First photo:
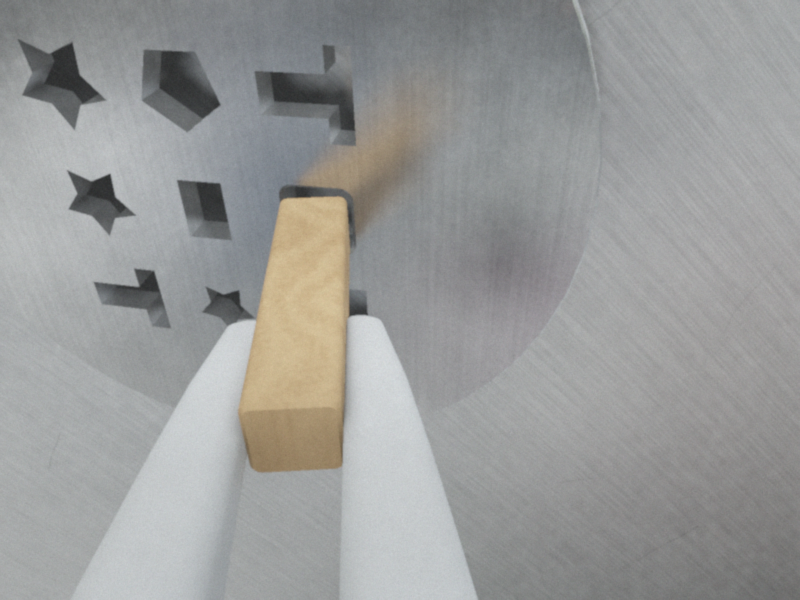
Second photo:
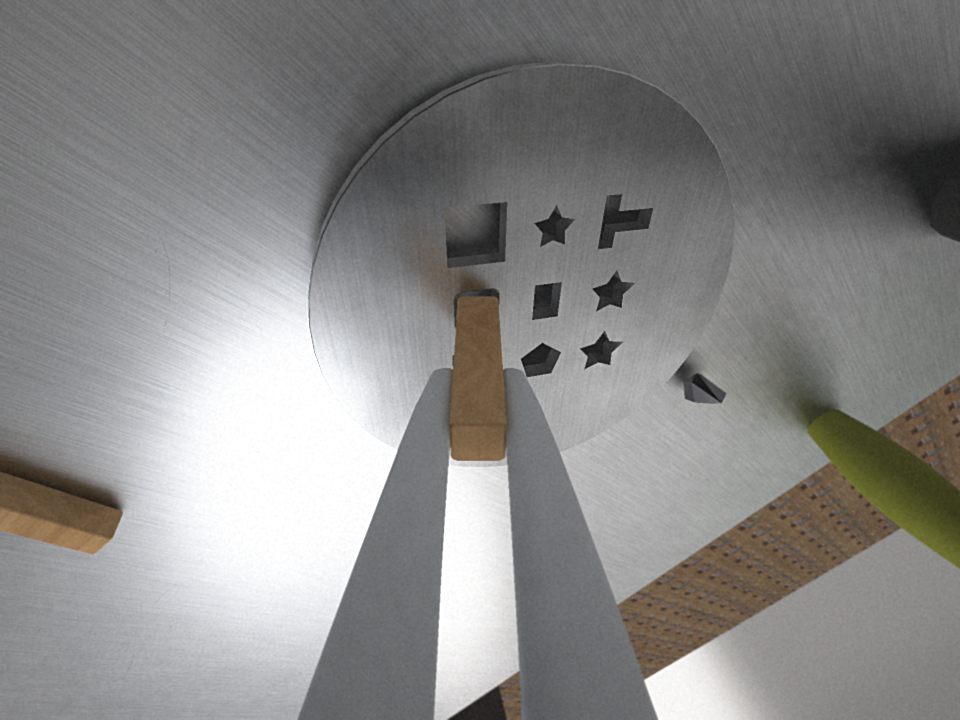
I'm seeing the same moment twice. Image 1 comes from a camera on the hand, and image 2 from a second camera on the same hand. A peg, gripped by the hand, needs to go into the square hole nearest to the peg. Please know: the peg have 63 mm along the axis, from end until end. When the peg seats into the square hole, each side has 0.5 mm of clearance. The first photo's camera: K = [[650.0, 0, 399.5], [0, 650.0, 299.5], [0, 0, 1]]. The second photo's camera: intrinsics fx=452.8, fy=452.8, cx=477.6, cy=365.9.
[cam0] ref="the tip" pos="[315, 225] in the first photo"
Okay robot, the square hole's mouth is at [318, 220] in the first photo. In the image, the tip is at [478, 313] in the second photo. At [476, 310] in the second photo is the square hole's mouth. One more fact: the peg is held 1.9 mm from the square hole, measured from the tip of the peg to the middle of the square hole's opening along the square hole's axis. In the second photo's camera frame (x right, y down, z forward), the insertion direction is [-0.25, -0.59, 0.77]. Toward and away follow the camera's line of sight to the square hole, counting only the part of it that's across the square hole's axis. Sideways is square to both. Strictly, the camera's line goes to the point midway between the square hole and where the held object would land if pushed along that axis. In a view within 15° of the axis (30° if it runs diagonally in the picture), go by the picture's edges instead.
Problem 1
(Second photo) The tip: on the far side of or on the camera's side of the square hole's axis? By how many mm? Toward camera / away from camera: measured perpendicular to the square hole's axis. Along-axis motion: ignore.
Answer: camera's side, 0.1 mm
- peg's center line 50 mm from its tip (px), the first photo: [299, 380]
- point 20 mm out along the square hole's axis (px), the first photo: [288, 270]
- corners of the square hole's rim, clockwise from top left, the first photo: [281, 187], [349, 192], [353, 252], [289, 246]
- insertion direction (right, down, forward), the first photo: [0.20, -0.59, 0.78]
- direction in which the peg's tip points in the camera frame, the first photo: [-0.05, -0.59, 0.81]
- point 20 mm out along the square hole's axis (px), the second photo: [491, 340]
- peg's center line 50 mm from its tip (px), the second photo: [478, 409]
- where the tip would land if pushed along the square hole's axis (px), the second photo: [476, 310]
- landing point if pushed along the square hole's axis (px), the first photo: [318, 221]
